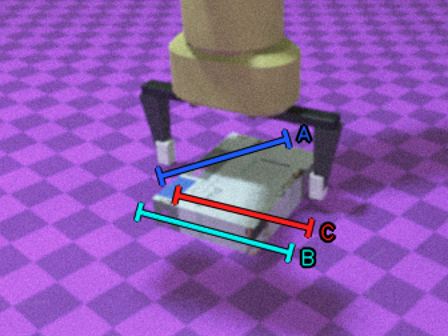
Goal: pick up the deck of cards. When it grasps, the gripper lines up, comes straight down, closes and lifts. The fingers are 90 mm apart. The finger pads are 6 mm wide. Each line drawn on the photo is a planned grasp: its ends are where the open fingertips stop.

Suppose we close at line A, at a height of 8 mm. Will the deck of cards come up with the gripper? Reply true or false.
false
